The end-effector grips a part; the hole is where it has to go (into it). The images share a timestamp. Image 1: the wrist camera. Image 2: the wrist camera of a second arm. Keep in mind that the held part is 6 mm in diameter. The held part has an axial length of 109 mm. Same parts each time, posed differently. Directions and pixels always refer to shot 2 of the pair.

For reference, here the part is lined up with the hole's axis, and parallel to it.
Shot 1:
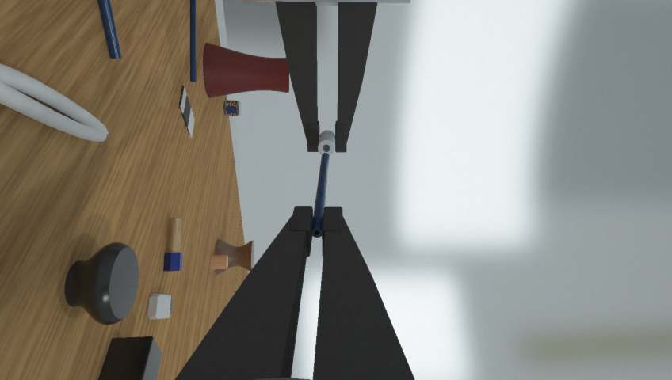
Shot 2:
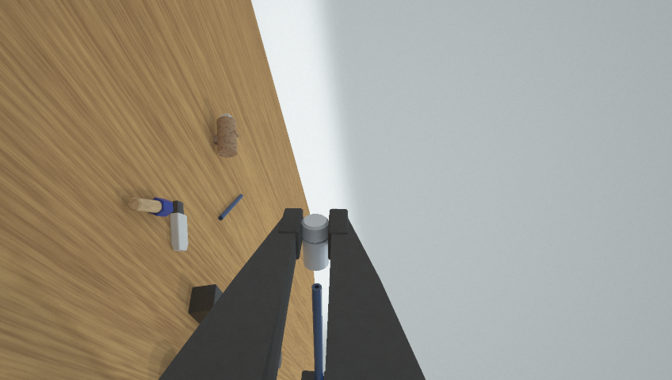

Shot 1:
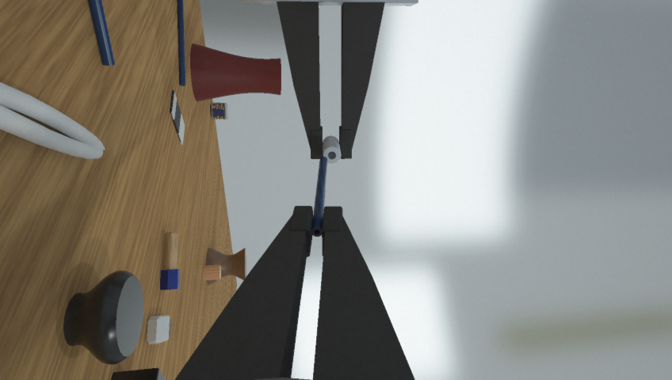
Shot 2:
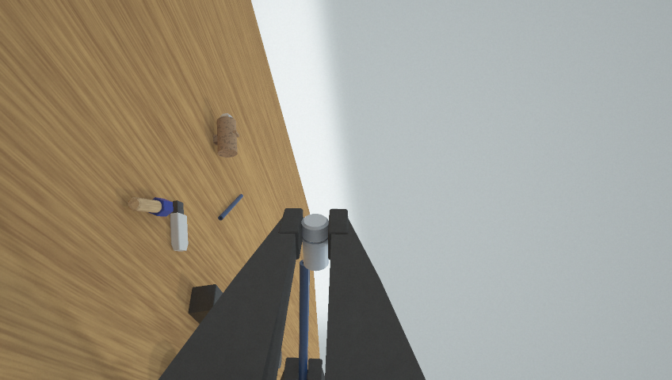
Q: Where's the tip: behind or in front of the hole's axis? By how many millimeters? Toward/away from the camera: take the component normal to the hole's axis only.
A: 3.2 mm behind

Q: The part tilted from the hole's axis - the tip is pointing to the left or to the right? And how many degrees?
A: 2.7° right
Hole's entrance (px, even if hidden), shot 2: (316, 262)
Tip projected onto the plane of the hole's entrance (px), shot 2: (304, 259)

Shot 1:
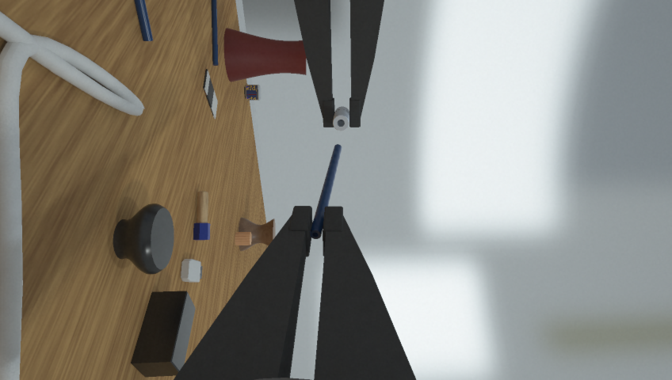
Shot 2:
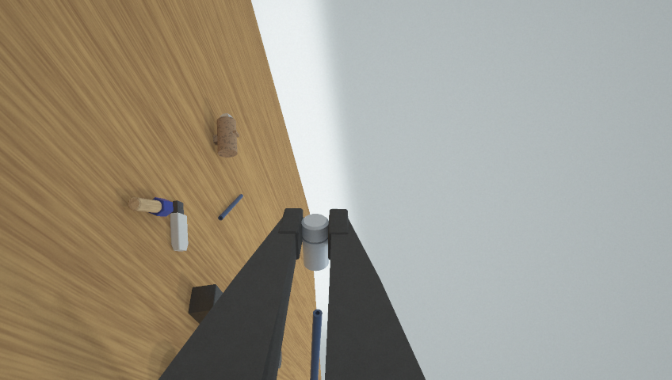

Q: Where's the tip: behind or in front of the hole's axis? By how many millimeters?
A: 4.7 mm behind

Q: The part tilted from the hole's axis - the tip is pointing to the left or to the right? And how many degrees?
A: 2.9° right
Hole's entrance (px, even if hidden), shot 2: (316, 262)
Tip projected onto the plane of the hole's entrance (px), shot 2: (316, 256)

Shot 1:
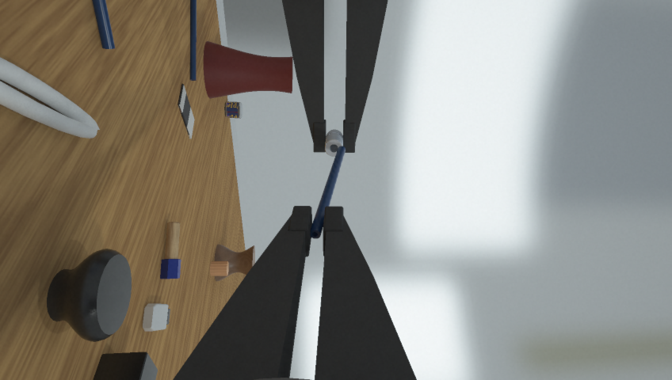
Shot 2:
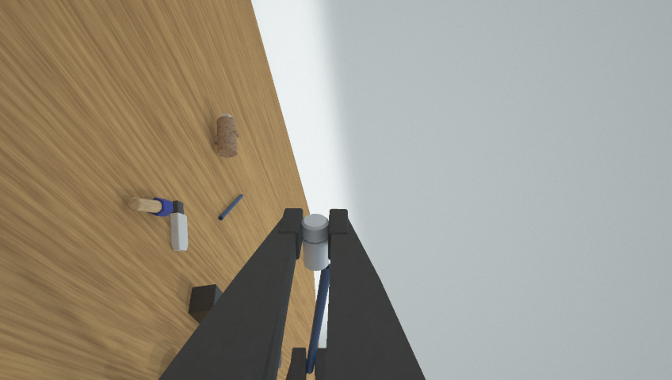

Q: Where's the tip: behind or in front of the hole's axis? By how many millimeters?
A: 0.4 mm in front

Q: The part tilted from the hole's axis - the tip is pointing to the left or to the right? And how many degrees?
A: 6.8° right
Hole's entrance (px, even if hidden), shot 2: (316, 262)
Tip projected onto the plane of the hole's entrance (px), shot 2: (327, 262)

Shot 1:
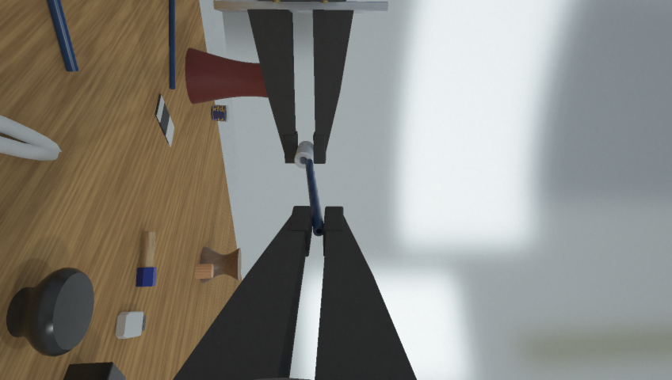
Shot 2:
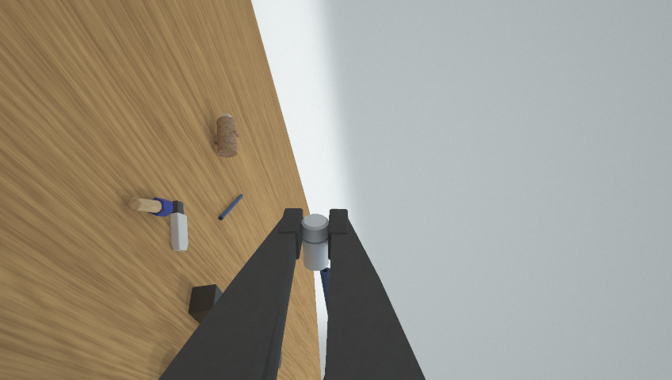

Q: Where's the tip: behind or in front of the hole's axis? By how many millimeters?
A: 0.9 mm in front

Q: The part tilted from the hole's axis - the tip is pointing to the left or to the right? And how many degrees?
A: 7.1° left
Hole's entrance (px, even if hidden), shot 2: (316, 262)
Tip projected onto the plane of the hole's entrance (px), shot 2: (325, 263)

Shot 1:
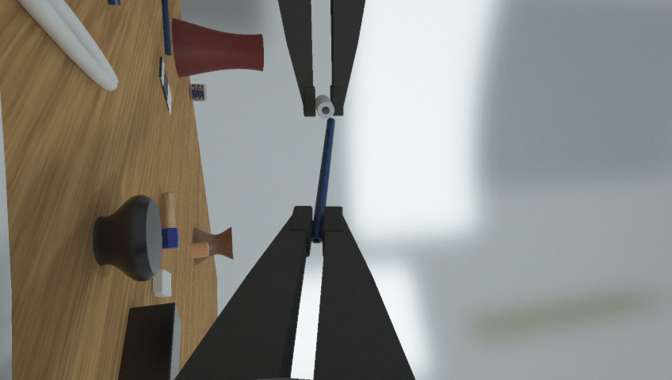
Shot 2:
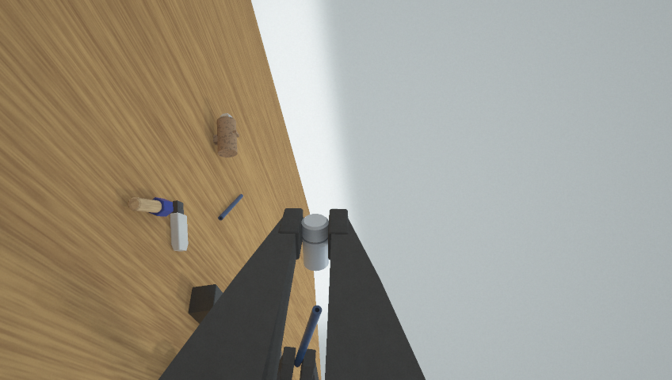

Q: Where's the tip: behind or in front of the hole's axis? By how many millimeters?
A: 1.2 mm in front

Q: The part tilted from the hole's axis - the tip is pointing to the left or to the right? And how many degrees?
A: 9.1° right
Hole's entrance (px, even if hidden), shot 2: (316, 262)
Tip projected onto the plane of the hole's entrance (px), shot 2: (316, 264)
